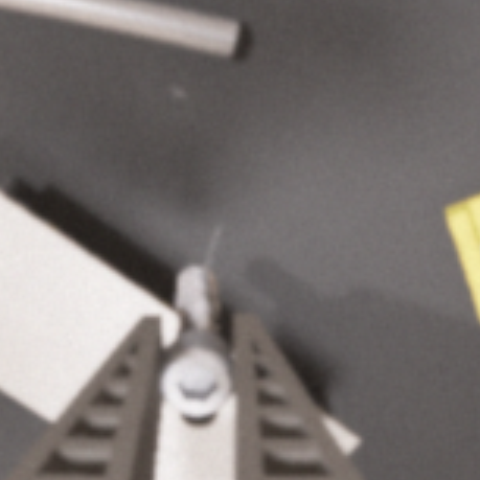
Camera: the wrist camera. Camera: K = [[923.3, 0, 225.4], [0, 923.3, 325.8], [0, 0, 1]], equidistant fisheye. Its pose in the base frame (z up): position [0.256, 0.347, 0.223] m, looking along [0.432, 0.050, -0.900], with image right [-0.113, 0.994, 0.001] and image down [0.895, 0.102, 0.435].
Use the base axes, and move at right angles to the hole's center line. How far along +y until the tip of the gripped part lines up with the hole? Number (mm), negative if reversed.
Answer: 3.5
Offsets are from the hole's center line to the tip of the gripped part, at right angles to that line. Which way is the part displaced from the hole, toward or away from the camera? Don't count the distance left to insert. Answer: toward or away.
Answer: toward
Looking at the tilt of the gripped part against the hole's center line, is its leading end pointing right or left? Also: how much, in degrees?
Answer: left, 1 degree
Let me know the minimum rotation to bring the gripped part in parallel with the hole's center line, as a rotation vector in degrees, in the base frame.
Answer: [1, -1, 0]
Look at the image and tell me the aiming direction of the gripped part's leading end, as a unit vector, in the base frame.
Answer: [-0.01, -0.03, -1.00]
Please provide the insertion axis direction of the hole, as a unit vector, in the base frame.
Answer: [0.00, 0.00, -1.00]
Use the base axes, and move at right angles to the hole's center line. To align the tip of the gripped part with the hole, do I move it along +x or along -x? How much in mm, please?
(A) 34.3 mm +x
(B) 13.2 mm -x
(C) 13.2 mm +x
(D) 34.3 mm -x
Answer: A
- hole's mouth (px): (198, 411)
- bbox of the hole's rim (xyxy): [178, 393, 219, 428]
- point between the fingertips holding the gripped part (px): (198, 353)
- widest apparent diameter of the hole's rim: 41 px
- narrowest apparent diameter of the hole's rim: 35 px
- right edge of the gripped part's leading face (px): (216, 283)
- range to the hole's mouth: 21.0 cm
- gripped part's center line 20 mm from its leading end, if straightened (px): (195, 325)
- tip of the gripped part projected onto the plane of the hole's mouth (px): (198, 270)
